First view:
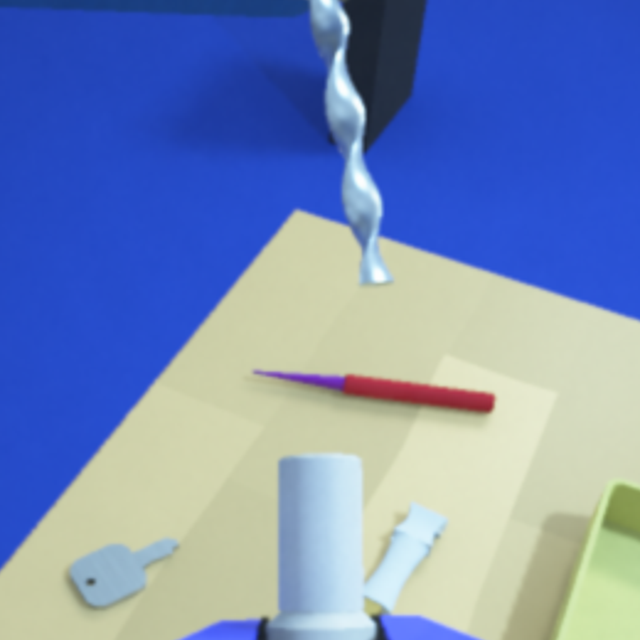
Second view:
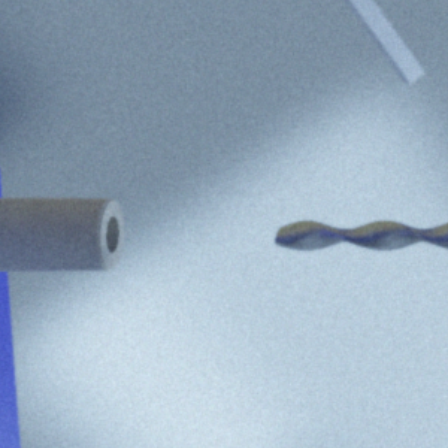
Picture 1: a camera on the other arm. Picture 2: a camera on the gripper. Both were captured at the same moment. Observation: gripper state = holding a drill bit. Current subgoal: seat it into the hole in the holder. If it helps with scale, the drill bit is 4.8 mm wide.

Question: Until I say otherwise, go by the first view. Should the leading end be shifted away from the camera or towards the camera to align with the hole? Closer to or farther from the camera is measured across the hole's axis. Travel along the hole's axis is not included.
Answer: Away
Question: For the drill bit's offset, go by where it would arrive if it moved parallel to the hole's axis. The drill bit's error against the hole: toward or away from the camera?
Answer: Toward
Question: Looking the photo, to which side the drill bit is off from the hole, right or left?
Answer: Right
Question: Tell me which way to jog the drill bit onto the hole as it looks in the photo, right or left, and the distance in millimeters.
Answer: Left, 7.3 millimeters
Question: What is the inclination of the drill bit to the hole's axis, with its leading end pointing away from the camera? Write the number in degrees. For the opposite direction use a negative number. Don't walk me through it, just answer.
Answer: -2
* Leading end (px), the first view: (376, 283)
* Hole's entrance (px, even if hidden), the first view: (319, 458)
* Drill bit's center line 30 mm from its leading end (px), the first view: (335, 58)
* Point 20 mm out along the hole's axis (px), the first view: (318, 299)
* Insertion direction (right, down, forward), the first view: [0.01, 1.00, -0.07]
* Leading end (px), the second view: (279, 235)
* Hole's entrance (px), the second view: (112, 234)
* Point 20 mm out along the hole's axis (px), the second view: (259, 234)
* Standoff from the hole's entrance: 21.6 mm
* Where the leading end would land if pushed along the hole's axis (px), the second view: (130, 235)
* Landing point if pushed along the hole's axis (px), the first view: (379, 456)
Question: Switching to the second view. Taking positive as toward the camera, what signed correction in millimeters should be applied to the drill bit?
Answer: +7.5 mm
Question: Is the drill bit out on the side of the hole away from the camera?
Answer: Yes
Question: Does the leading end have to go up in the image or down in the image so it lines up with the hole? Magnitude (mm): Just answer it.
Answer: Up, 0.1 mm
